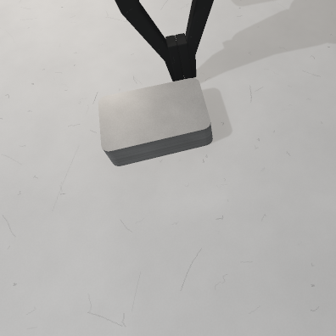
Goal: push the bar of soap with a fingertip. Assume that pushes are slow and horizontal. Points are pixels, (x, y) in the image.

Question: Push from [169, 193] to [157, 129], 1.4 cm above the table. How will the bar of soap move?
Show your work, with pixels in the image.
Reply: In the image, it goes mostly up.
The center of mass is at [156, 120].
The push's line passes through the center of mass.
Pushing up, through the center of mass, slides it with almost no turn.
Answer: It slides along with almost no turn.
